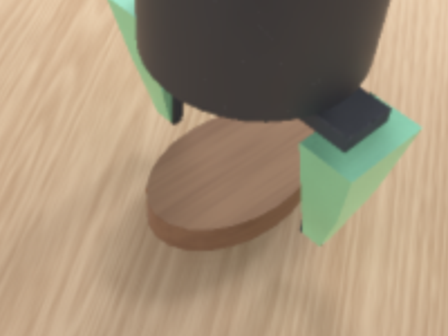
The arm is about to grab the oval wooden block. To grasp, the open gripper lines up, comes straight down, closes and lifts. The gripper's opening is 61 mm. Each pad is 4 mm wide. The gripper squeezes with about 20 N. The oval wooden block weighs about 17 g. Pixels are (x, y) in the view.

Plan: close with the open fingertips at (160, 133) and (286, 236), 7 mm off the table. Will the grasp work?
Yes
